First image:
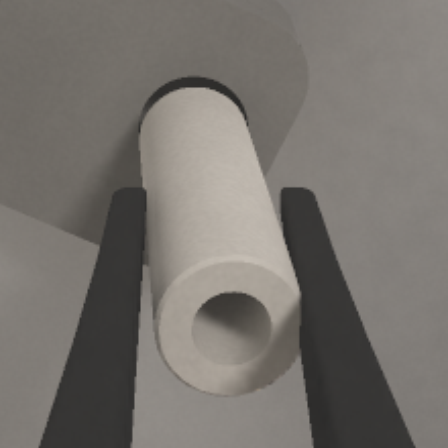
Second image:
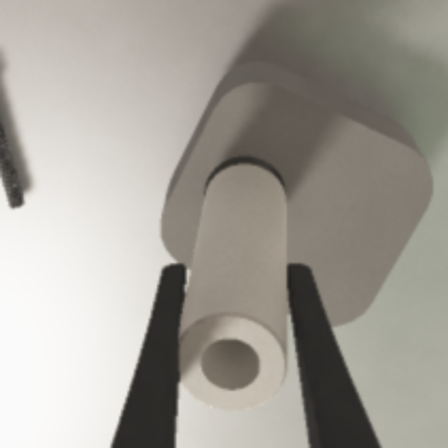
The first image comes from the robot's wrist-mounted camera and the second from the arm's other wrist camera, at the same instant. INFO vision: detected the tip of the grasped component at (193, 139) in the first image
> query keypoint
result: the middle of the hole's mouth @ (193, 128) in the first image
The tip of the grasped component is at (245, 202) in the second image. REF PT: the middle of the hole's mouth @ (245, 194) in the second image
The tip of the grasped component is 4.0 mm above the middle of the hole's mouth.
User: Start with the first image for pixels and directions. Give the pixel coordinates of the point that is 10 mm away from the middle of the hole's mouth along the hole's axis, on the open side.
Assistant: (195, 155)
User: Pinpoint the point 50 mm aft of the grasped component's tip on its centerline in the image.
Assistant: (227, 308)
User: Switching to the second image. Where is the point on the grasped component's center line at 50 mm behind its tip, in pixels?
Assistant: (232, 346)
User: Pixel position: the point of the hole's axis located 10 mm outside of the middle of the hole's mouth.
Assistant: (245, 214)
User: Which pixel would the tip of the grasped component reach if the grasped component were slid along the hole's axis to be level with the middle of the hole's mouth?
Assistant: (245, 194)
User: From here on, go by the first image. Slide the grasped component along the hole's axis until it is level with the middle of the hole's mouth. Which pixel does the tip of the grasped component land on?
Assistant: (192, 128)
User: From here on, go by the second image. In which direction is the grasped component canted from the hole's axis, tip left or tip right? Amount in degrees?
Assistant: Right, 2°
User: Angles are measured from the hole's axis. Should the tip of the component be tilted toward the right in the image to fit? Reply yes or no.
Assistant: no
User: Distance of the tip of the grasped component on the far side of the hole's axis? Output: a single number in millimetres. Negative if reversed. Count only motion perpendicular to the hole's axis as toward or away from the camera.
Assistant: 0
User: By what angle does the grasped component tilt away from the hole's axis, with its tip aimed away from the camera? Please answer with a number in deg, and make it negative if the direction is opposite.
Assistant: -1
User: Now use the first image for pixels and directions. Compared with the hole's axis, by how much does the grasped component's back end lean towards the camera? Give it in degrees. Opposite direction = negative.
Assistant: +1
